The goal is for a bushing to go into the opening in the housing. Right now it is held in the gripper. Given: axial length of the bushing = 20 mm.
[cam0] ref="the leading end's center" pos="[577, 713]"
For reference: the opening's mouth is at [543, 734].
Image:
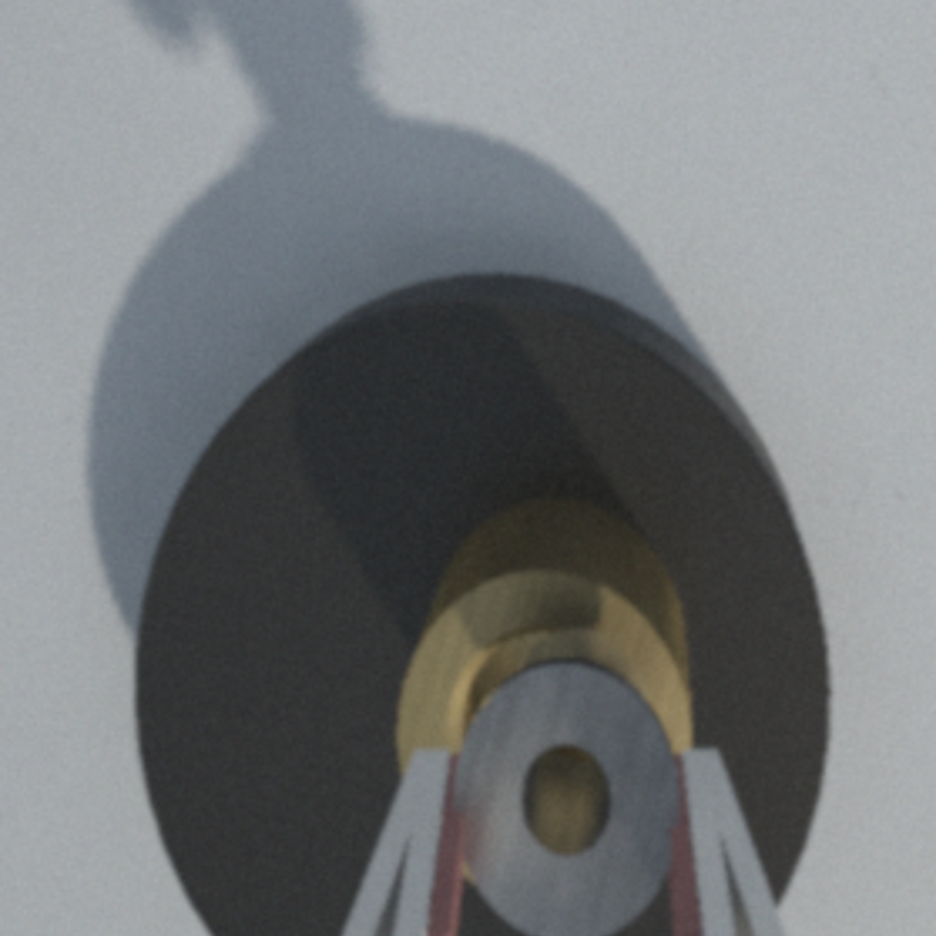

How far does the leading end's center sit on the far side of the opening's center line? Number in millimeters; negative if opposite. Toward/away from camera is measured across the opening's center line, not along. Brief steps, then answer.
Leading end at [577, 713], opening at [543, 734]
Gap along the axis ≈ 6.3 mm
Pushed straight in, it lands at [580, 684]
Its miss has a component of 56.3 px toward the camera
Scale that way ≈ 8.73 px/mm
Offset = 56.3 / 8.73 = 6.4 mm
So: -6.4
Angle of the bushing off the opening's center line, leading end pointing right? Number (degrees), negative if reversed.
1
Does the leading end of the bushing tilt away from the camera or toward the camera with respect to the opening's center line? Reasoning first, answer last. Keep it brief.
Leading end at [577, 713]
20 mm back along its center line: [566, 798]
If it were straight, that would be at [566, 828]
The difference has a component of 28.1 px toward the camera
At about 10.75 px/mm, that's 28.1 / 10.75 = 2.6 mm
Its tail end leans asin(2.6 / 20) = 7° that way, so its leading end points away from the camera
So: away
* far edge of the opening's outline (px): [531, 830]
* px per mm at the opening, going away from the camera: 8.8
